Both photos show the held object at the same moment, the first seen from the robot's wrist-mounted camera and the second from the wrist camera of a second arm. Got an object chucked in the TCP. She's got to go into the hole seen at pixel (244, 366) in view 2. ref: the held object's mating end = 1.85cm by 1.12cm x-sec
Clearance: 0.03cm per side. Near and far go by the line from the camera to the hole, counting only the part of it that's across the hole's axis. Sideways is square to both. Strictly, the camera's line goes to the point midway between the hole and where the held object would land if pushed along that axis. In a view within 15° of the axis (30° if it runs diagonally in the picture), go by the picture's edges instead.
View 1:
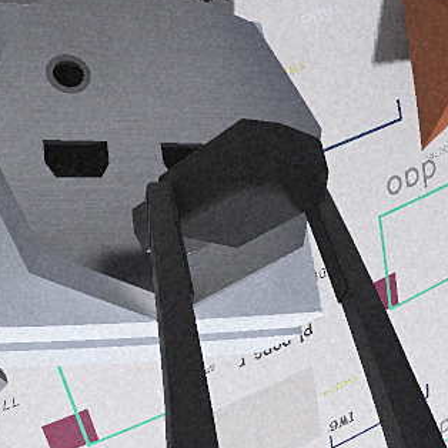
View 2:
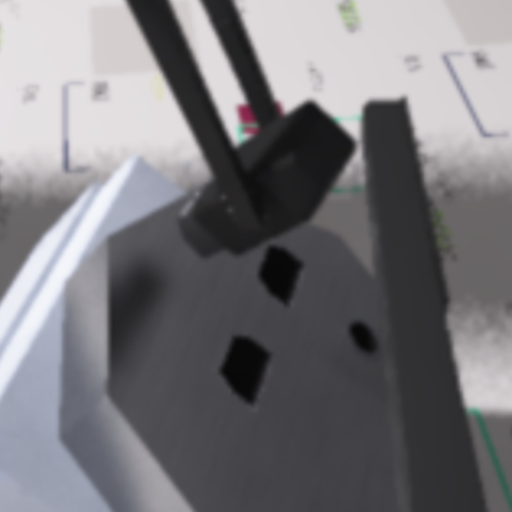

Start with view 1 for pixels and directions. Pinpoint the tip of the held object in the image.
x=161, y=235
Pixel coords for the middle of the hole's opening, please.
x=192, y=160
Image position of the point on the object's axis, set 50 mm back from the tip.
x=301, y=150
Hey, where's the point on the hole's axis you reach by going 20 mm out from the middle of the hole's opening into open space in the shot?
x=218, y=130
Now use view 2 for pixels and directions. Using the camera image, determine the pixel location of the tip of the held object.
x=206, y=217
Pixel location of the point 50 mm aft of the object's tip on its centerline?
x=323, y=150
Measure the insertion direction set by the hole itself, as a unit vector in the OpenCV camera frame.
[-0.55, 0.58, 0.60]
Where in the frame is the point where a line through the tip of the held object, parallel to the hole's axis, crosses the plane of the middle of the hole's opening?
x=175, y=247
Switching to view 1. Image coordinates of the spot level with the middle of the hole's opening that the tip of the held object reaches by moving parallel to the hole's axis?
x=145, y=251
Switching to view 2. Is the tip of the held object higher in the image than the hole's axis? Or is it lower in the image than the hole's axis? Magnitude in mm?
Higher, 32.4 mm
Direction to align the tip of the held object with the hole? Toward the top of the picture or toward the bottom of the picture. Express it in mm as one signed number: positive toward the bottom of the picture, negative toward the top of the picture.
32.4
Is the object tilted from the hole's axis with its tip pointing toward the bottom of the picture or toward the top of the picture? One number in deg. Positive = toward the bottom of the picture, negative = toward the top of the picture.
-9
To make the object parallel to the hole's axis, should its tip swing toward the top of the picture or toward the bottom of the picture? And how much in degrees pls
Down, 9 degrees
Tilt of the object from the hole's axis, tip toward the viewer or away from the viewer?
Away
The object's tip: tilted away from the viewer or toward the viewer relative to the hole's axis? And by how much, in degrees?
Away, 18 degrees
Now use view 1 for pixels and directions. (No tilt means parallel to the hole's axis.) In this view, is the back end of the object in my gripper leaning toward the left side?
No
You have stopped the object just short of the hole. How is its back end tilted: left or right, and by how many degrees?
Right, 19°
